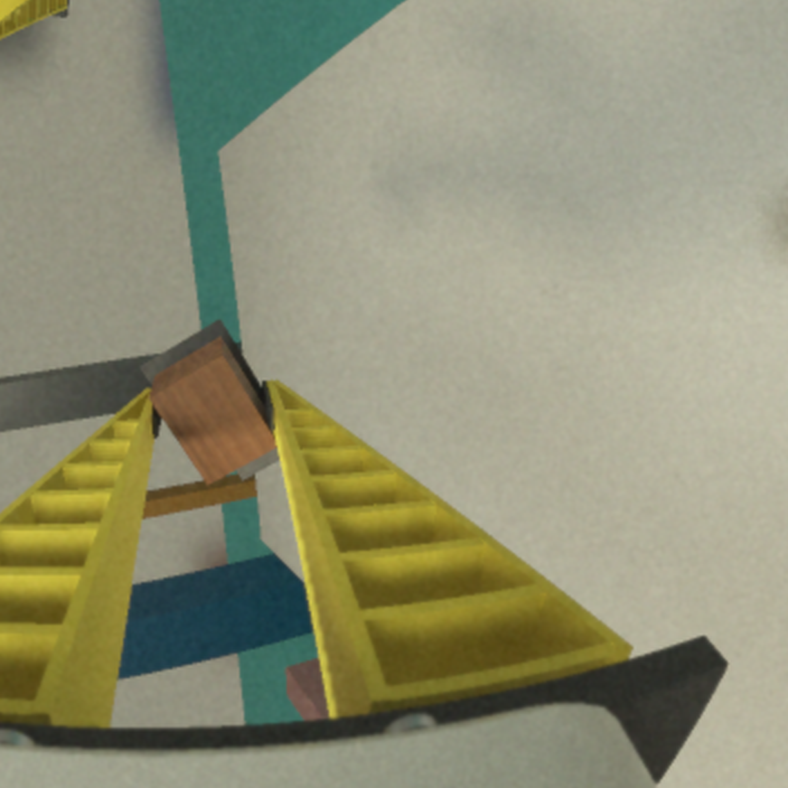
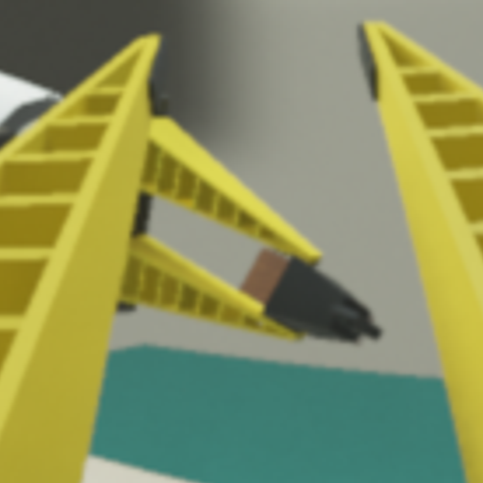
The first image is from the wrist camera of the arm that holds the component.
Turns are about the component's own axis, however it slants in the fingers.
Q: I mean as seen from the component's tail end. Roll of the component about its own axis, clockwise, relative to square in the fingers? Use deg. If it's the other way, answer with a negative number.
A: -27
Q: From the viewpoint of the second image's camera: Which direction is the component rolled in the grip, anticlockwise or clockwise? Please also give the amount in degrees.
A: Clockwise, 27 degrees
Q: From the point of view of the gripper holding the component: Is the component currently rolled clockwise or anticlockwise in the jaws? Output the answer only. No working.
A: Anticlockwise
